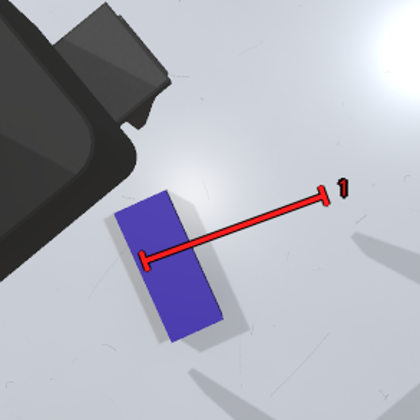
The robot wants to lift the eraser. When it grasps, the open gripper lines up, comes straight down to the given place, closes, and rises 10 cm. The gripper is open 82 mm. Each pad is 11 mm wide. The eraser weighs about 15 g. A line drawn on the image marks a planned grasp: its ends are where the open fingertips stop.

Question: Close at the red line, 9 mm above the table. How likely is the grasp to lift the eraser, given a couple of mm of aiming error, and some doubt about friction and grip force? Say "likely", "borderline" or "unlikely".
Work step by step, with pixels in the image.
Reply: Open fingertips: [144, 261] and [323, 195]
Way in: a finger hits the eraser at [142, 273].
Answer: unlikely
